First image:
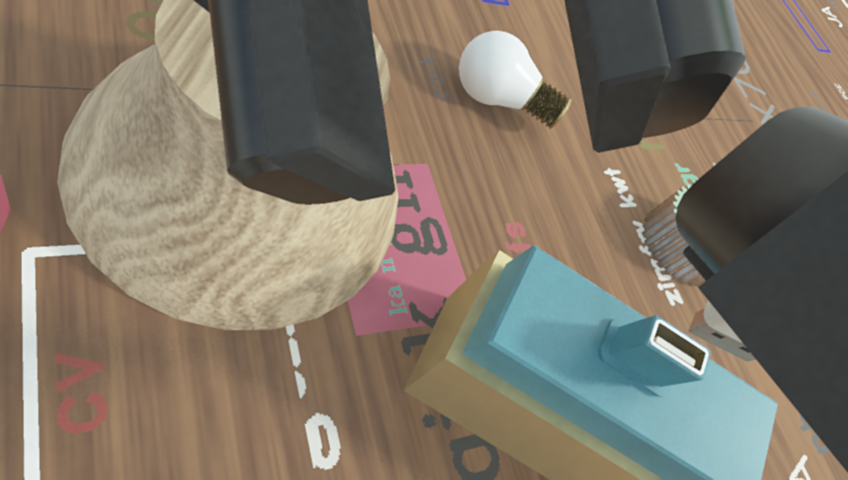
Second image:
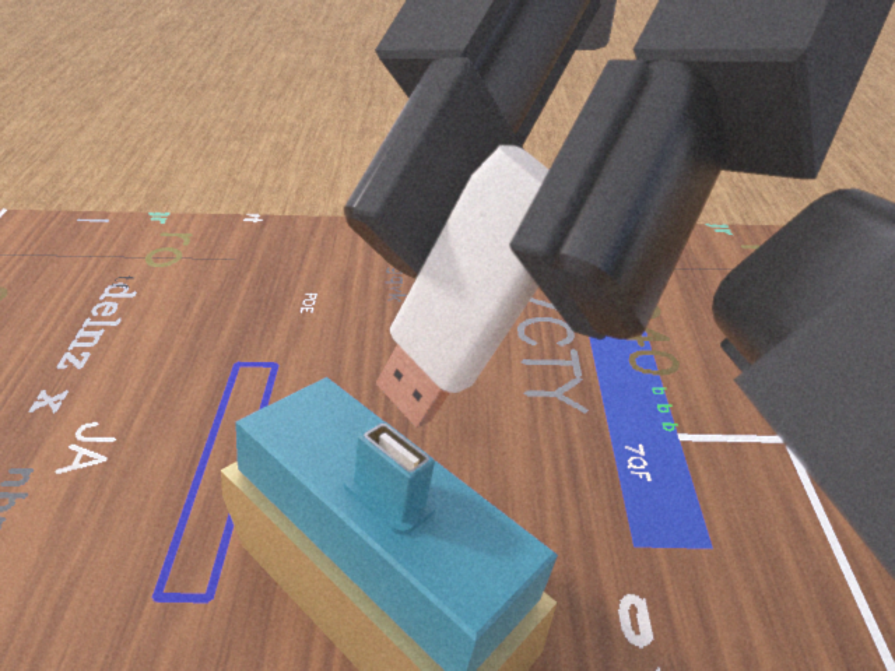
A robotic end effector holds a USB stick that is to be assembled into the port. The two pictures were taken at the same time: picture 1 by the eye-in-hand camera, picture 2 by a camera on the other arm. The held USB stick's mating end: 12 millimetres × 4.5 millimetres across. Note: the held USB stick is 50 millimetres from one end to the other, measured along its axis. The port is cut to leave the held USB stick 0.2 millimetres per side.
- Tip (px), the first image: (721, 336)
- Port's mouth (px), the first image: (679, 347)
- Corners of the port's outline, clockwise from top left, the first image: (658, 321), (706, 352), (700, 372), (652, 341)
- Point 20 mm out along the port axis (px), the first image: (756, 328)
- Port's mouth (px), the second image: (396, 446)
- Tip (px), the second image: (403, 402)
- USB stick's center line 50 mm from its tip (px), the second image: (540, 174)
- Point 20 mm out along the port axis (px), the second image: (408, 366)
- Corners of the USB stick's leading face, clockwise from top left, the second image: (374, 383), (390, 377), (431, 421), (416, 429)
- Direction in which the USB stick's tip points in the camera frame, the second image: [-0.44, 0.72, 0.55]
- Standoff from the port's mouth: 11.6 mm
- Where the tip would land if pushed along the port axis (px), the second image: (396, 446)
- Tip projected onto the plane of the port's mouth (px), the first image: (679, 347)

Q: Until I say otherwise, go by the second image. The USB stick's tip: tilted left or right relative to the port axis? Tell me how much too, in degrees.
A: Left, 17°

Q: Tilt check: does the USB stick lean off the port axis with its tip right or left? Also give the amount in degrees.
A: Left, 17°

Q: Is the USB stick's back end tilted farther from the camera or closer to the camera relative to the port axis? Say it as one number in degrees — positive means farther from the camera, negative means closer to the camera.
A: -2

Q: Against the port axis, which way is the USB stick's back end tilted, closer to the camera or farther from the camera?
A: Closer

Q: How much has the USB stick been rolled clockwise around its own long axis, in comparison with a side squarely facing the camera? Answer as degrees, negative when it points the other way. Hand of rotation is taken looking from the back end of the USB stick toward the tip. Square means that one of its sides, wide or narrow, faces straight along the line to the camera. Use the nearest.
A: 24
